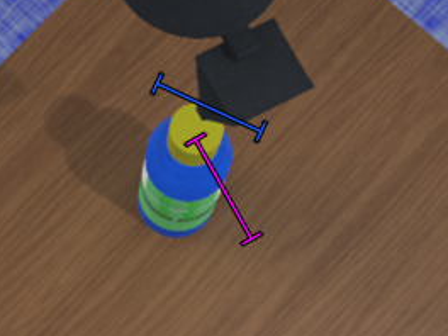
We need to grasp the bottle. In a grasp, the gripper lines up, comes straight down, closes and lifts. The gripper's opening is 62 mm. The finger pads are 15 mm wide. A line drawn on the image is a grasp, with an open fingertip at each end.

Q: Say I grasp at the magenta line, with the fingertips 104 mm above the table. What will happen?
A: A finger hits the bottle on the way in.
